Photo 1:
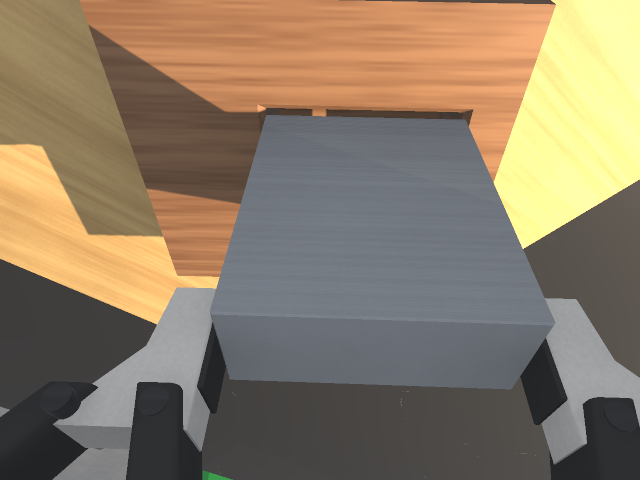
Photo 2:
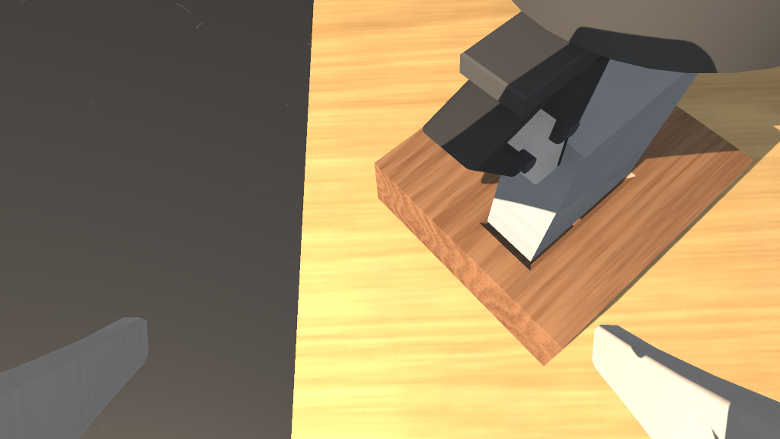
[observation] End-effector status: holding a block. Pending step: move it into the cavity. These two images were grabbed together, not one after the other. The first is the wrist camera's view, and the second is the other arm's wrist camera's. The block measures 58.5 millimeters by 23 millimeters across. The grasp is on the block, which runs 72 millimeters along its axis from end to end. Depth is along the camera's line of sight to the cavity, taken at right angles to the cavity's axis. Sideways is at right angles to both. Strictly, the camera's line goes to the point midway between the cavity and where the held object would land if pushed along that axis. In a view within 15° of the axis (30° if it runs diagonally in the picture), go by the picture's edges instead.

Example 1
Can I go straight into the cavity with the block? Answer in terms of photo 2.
Yes. It's lined up and straight, so guide it straight in.
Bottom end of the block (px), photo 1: (362, 151)
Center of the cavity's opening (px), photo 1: (361, 148)
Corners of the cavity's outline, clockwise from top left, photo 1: (264, 110), (464, 115), (447, 181), (271, 177)
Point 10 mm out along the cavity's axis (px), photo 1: (362, 166)
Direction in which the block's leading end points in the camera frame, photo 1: [0.03, -0.69, 0.72]
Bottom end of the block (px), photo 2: (558, 197)
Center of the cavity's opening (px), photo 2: (558, 198)
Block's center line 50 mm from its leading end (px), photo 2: (597, 122)
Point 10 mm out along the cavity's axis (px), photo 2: (565, 186)
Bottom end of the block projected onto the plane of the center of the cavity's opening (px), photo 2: (558, 199)
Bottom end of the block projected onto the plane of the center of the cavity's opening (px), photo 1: (362, 148)
